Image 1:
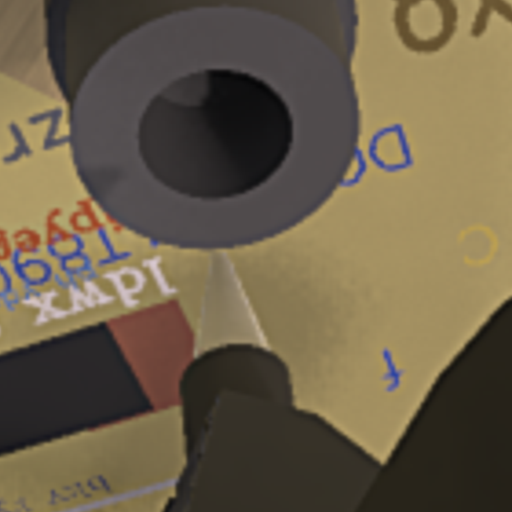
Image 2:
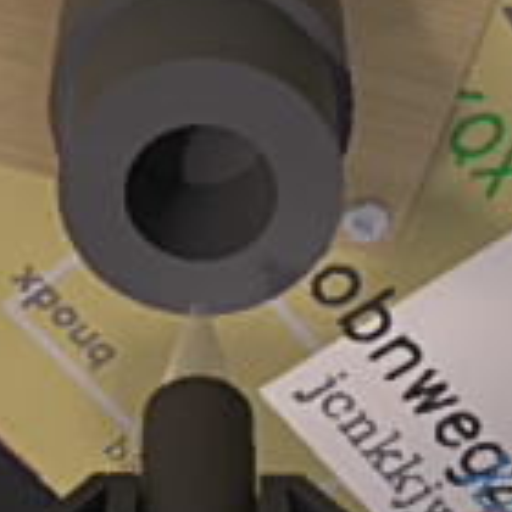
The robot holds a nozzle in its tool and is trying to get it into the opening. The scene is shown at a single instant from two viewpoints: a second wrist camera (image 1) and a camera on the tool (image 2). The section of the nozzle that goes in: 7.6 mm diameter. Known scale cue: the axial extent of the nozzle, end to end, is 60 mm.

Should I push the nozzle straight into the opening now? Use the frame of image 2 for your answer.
Yes. It's lined up and straight, so push it straight in.
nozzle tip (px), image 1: (219, 256)
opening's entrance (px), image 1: (215, 136)
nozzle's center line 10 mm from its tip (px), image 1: (228, 331)
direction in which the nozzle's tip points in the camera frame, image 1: [-0.10, -0.78, 0.61]
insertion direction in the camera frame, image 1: [-0.10, -0.78, 0.61]
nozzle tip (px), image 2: (198, 310)
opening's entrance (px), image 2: (200, 195)
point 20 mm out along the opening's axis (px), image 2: (200, 307)
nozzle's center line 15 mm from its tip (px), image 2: (198, 409)
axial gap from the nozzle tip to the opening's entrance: 18 mm
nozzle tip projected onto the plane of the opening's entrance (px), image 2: (199, 207)
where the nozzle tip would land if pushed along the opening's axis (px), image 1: (203, 132)
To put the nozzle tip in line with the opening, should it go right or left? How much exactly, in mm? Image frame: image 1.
1 mm right
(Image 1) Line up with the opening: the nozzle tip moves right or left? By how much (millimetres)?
1 mm right
